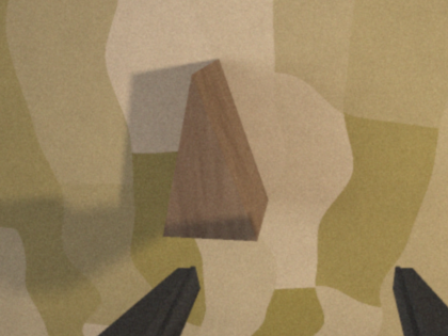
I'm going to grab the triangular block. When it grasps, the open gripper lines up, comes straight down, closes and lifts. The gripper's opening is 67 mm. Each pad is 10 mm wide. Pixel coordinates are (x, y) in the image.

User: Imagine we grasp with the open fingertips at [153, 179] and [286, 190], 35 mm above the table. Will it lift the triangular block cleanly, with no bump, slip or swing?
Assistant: Yes
